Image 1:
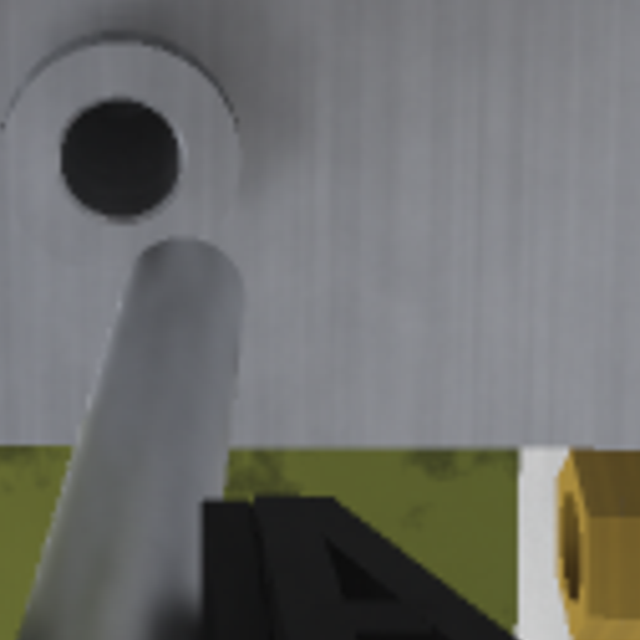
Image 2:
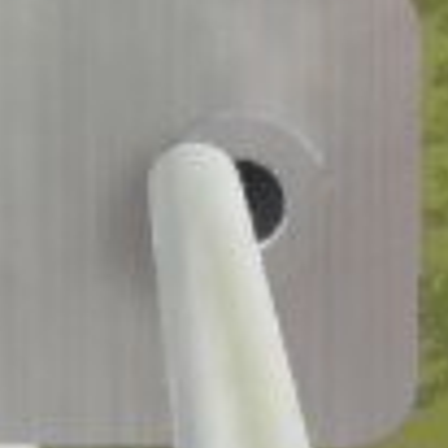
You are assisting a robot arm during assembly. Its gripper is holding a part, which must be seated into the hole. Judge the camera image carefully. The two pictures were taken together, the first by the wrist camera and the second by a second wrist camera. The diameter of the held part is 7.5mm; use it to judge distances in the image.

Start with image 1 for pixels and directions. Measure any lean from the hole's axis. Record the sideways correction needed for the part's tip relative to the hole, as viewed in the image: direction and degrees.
Left, 5°
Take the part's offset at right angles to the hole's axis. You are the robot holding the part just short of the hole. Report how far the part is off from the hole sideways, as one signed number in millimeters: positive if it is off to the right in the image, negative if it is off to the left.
+3 mm
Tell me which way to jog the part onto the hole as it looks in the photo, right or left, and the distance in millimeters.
Left, 3 millimeters
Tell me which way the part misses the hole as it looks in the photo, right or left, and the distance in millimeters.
Right, 3 millimeters
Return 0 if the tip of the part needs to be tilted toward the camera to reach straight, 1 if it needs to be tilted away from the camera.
0
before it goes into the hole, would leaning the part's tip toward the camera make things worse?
no
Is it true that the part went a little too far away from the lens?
Yes
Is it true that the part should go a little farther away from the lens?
No
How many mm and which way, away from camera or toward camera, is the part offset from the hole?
5 mm away from the camera.
